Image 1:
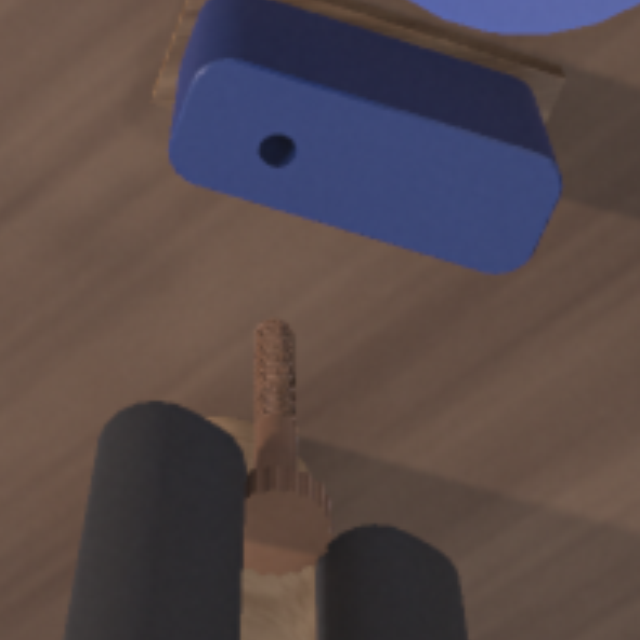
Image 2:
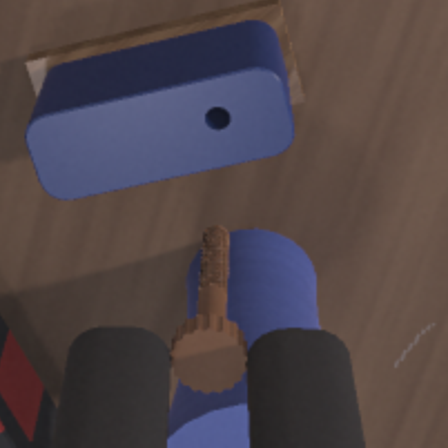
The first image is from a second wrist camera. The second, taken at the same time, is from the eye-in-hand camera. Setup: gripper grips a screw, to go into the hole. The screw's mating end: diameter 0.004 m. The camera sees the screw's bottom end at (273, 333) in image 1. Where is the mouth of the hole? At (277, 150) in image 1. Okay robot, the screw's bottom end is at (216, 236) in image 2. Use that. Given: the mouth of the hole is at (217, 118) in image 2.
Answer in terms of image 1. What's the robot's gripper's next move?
It's lined up and straight, so push it straight in.

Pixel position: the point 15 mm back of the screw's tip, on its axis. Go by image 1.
(275, 438)

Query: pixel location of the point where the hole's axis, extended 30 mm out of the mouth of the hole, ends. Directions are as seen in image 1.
(277, 294)

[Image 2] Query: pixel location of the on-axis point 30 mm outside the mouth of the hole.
(216, 215)

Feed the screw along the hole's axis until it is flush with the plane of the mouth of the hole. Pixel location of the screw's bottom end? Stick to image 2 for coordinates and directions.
(217, 115)

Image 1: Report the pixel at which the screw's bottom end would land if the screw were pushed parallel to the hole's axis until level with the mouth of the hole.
(274, 154)
